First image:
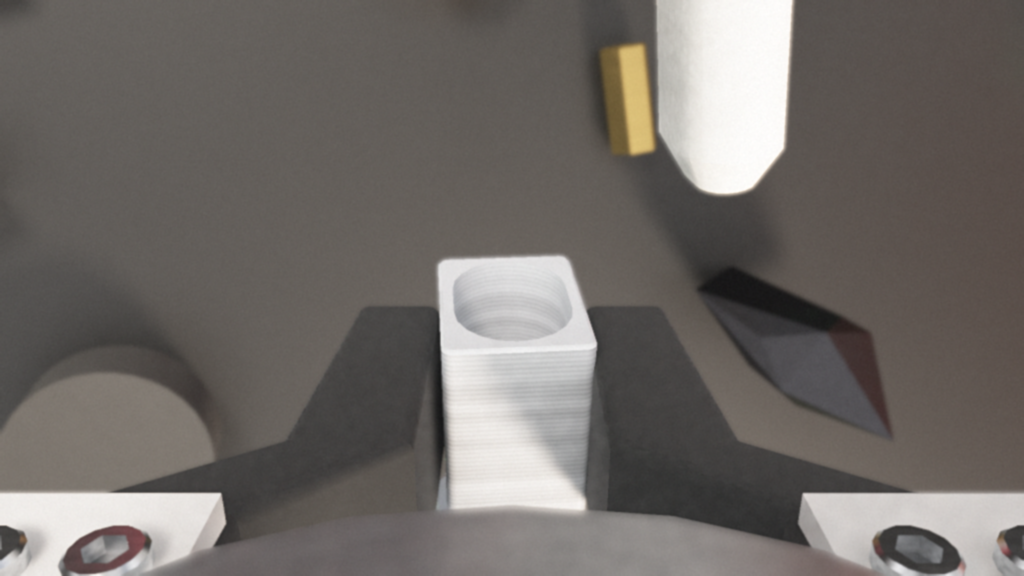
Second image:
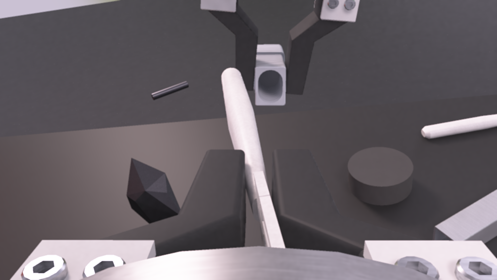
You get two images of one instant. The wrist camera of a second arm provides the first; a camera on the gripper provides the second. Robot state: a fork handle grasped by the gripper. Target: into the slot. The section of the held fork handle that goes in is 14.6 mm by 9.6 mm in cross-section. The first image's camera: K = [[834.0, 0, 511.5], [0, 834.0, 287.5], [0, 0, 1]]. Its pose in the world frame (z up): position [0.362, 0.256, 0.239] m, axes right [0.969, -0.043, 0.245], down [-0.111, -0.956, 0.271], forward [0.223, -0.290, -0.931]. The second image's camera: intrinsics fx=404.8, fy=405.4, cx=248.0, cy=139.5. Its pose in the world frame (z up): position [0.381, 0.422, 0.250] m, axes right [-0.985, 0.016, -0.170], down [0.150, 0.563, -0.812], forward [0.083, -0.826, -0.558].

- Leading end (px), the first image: (718, 175)
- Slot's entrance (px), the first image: (511, 298)
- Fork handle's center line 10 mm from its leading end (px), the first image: (719, 75)
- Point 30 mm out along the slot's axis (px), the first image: (514, 30)
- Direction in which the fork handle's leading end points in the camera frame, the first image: [0.10, 0.86, 0.49]
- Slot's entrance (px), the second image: (270, 86)
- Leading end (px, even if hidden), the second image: (231, 80)
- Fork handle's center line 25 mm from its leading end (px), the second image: (234, 94)
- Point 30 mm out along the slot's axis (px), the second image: (272, 103)
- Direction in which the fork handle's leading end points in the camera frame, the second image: [-0.10, -0.37, 0.92]
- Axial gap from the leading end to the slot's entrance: 17.4 mm
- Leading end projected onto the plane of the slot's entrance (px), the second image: (233, 72)
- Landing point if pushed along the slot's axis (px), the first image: (697, 326)
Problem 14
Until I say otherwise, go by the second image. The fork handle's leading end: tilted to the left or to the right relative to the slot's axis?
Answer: Left
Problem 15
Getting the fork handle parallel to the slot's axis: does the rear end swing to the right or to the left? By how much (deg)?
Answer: 7° left
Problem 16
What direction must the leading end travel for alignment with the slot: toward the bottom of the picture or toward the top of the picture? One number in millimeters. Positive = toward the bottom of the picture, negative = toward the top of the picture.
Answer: +7.4
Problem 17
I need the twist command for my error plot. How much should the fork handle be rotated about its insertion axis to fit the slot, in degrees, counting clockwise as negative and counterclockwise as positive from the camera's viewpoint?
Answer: -6°
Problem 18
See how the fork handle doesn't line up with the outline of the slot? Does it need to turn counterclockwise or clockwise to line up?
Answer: clockwise
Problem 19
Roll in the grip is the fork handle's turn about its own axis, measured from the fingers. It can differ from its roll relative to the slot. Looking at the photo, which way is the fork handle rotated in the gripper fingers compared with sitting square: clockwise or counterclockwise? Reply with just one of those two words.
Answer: counterclockwise
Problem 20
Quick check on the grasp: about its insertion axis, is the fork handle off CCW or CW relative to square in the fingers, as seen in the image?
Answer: CCW
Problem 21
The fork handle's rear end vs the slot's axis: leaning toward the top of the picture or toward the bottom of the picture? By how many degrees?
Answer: 0°
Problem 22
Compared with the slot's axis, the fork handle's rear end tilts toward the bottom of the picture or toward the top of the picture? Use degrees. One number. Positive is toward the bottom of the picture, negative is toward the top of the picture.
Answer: 0
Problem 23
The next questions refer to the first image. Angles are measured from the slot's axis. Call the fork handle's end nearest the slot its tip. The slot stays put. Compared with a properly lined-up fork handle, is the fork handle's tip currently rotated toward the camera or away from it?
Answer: The tip is rotated 2° away from the camera.
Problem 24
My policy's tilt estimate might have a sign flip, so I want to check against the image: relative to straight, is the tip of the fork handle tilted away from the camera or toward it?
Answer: The tip is tilted away from the camera.
